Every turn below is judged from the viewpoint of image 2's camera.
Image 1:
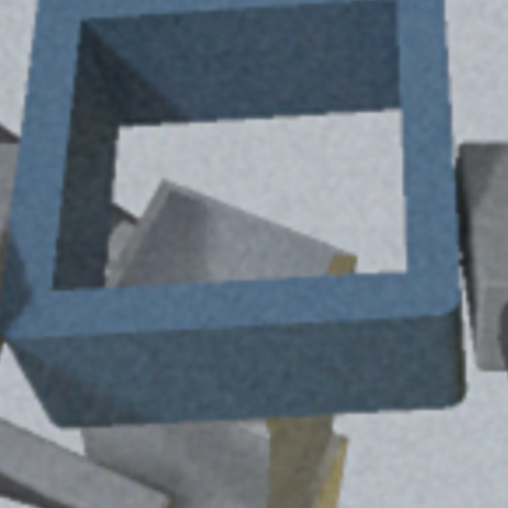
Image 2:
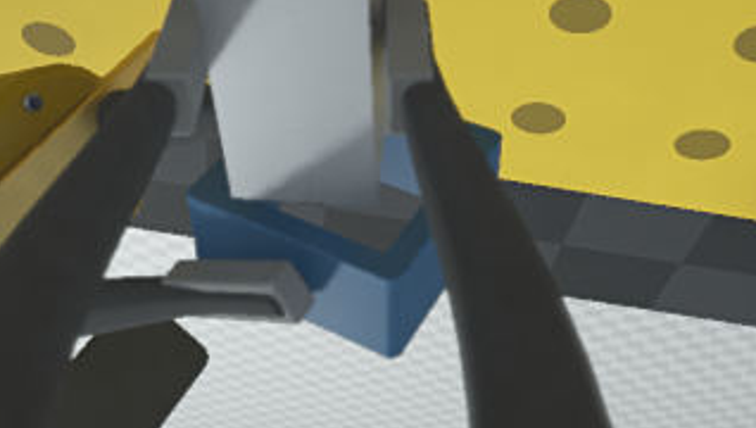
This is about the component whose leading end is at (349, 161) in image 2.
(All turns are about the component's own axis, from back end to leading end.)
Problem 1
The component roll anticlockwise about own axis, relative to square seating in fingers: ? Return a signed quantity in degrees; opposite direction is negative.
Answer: -0.1
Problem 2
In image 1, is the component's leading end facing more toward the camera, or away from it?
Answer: Away
